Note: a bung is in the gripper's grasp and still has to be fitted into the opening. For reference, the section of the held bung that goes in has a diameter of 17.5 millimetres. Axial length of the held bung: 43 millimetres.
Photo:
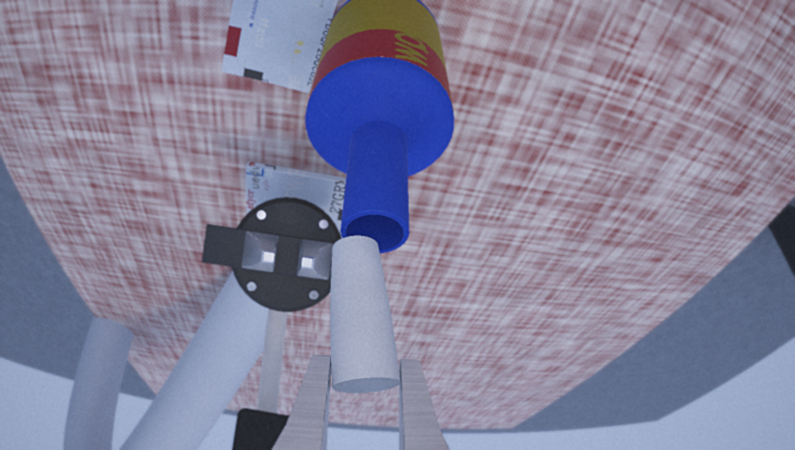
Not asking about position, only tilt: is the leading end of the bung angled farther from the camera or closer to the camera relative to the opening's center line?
Closer
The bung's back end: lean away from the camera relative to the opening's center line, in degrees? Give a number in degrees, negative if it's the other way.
7
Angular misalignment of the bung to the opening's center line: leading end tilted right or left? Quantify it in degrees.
Left, 7°
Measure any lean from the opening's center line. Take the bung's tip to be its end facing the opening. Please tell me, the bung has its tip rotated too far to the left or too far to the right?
Too far to the left.
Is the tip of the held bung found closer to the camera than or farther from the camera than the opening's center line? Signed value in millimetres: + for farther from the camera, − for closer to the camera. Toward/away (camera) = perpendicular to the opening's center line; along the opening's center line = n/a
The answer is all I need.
2.5
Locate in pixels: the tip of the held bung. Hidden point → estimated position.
(355, 248)
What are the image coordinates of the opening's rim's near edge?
(376, 214)
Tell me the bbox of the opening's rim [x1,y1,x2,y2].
[346, 214, 403, 251]
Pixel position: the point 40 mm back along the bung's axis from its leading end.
(365, 374)
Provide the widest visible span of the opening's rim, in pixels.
58 px
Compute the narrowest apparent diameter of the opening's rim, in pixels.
36 px
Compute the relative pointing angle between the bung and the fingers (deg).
14°
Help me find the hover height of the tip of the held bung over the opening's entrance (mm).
4.1 mm
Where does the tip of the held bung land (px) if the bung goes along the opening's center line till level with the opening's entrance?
(356, 237)
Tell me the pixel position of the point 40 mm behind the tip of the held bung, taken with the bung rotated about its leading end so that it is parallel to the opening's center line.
(347, 369)
